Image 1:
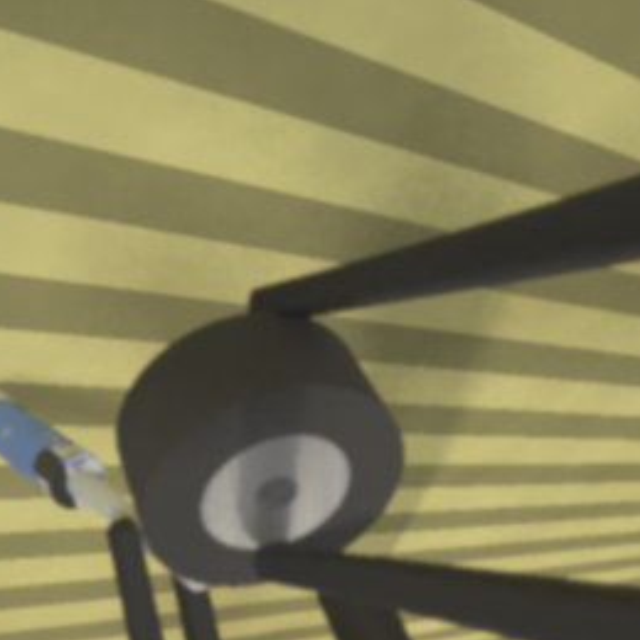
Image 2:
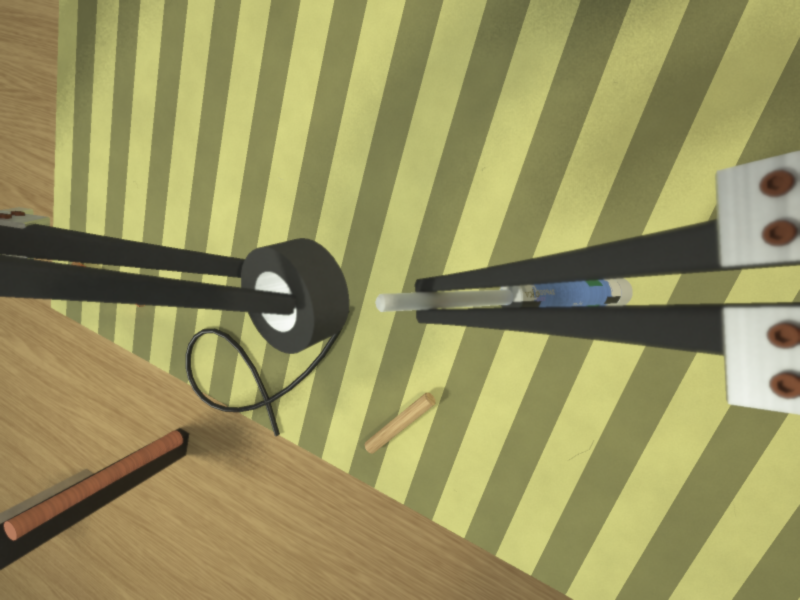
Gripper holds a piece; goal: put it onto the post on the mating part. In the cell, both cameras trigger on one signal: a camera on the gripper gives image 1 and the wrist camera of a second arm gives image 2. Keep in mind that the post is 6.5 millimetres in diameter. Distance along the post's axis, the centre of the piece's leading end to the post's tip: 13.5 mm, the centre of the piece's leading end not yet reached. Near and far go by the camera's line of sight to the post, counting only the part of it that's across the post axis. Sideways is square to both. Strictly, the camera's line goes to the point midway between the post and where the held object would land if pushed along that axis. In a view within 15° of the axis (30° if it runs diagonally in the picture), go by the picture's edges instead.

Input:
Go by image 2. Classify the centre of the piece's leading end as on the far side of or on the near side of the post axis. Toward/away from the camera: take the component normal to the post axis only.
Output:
Far side
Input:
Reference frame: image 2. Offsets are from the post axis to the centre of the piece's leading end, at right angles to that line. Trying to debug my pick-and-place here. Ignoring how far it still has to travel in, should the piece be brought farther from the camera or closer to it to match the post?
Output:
Closer
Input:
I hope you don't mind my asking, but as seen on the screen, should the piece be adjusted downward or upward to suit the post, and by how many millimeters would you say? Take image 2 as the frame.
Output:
Downward, 6.4 mm
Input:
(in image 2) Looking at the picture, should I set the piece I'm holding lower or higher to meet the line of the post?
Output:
lower
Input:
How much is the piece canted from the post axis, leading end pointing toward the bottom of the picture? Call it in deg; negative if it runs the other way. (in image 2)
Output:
-15.1
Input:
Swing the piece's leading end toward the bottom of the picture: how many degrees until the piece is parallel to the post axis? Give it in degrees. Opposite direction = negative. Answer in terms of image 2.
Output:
15.1
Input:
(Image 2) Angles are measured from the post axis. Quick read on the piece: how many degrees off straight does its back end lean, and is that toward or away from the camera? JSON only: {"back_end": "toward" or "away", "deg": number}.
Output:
{"back_end": "toward", "deg": 23.4}
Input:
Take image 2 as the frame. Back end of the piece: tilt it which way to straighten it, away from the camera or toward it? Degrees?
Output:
Away from the camera, 23.4°
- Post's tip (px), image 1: (203, 575)
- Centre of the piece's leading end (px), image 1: (239, 414)
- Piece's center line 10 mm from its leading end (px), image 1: (258, 455)
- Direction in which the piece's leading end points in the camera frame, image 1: [-0.30, -0.64, 0.71]
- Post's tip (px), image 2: (378, 303)
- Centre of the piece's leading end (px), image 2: (312, 288)
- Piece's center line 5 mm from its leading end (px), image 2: (303, 291)
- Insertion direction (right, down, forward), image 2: [0.88, -0.04, 0.47]
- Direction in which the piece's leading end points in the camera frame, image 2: [0.59, -0.29, 0.75]
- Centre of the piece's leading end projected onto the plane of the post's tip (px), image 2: (343, 287)
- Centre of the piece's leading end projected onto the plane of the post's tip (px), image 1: (200, 396)
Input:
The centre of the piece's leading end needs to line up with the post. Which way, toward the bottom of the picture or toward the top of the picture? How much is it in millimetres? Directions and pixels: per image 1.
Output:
Down, 27.1 mm
